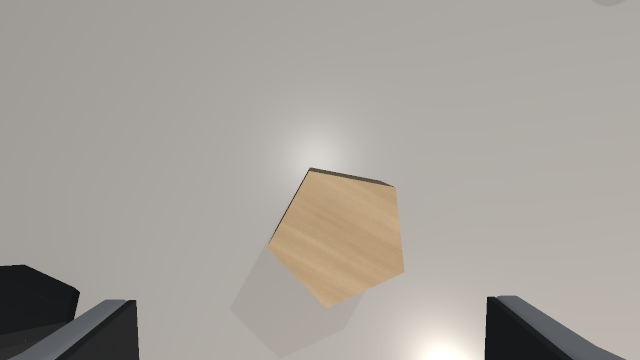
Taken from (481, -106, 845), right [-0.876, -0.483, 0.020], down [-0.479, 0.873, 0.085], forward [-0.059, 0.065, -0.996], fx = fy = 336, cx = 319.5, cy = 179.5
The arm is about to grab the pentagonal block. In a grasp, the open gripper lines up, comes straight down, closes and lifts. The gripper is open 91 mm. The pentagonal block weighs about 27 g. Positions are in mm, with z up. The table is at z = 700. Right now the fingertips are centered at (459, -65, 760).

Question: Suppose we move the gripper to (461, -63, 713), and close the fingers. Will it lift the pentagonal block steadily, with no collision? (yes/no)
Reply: yes
